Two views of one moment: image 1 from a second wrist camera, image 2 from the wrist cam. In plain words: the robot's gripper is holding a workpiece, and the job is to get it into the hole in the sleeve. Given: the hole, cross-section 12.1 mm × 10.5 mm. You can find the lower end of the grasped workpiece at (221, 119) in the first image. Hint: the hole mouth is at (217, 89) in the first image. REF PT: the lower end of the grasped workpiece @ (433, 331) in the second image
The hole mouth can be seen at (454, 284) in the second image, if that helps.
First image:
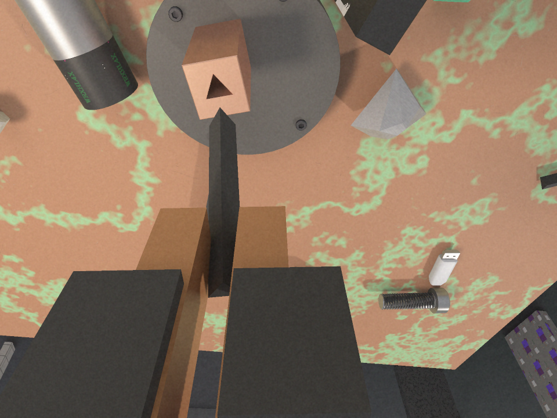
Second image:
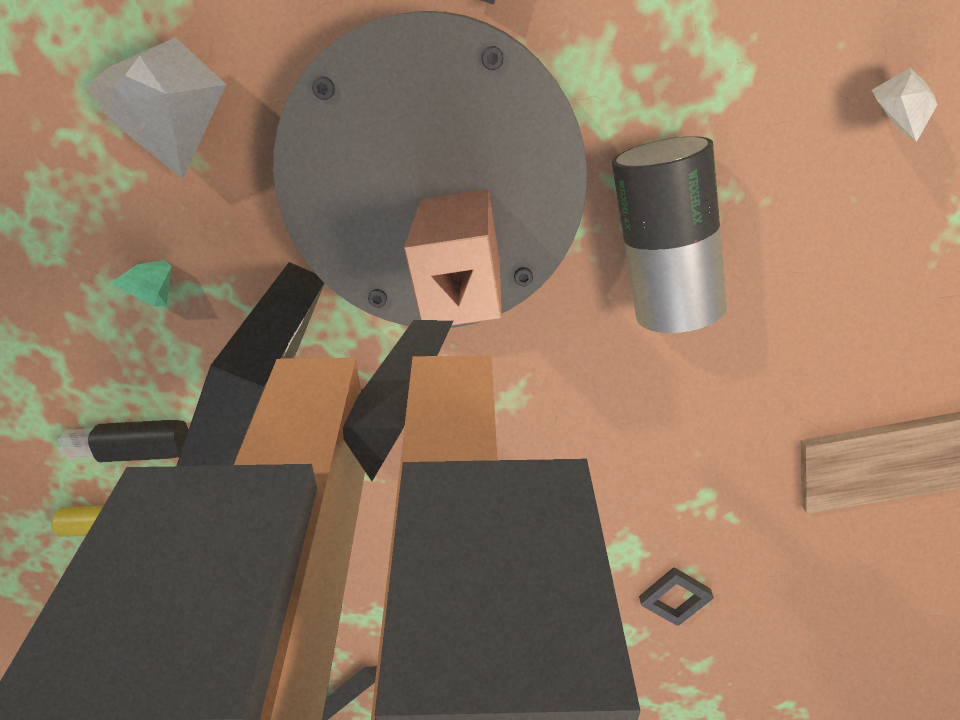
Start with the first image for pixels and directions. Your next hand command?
Swing the workpiece's back end 6 deg to the left and 11 deg nearer to the camera, pivoting on its tip. Twist it 9 deg anticlockwise, as seen from its back end. Move the workpiece 3 mm to the left and 2 mm further from the camera. Then push it straight in.
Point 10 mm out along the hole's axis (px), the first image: (215, 100)
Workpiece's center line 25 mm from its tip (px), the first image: (222, 168)
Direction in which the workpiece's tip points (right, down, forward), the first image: [-0.10, -0.81, 0.58]
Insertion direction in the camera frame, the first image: [-0.05, -0.67, 0.74]
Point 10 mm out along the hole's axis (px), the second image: (452, 298)
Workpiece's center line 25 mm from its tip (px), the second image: (418, 360)
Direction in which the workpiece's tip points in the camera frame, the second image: [0.07, -0.28, 0.96]
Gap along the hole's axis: 28 mm
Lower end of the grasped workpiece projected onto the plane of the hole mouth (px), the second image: (441, 287)
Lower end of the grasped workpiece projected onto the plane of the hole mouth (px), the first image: (225, 87)
